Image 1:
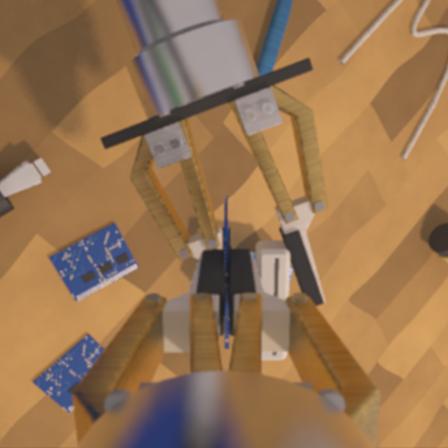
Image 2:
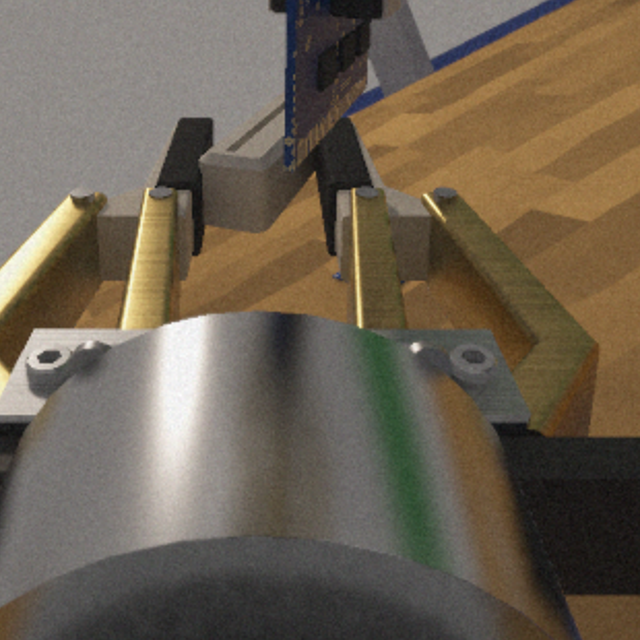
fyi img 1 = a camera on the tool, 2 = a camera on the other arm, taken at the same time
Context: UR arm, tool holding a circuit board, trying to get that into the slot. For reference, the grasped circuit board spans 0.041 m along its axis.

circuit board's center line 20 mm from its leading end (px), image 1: (226, 266)

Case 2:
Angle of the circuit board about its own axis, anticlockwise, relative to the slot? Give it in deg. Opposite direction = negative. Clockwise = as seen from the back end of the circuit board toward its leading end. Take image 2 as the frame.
0
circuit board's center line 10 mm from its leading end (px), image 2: (334, 71)
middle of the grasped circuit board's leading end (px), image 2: (332, 122)

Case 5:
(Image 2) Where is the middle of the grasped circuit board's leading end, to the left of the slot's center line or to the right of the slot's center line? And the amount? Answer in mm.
right, 13.1 mm

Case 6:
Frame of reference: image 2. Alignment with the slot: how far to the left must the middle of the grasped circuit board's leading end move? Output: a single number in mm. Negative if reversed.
13.1
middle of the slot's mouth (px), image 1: (275, 308)

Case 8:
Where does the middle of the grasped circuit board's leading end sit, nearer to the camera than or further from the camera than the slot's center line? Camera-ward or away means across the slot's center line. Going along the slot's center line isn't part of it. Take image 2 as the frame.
nearer

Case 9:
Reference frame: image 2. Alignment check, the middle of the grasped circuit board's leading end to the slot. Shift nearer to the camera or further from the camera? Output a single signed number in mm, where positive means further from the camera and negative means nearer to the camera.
40.3
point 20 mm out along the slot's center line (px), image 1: (280, 327)
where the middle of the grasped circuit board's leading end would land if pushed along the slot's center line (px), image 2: (330, 180)
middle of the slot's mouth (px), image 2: (271, 116)
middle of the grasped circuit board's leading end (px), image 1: (226, 251)
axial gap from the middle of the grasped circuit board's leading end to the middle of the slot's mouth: 11.7 mm

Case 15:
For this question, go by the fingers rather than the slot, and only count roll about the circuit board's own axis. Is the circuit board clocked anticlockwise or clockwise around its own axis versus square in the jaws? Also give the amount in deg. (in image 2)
0°
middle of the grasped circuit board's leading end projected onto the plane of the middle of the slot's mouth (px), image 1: (226, 242)

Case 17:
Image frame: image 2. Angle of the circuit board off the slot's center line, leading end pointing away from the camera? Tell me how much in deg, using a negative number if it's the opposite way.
0

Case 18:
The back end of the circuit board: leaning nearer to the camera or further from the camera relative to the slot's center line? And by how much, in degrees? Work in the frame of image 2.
0°
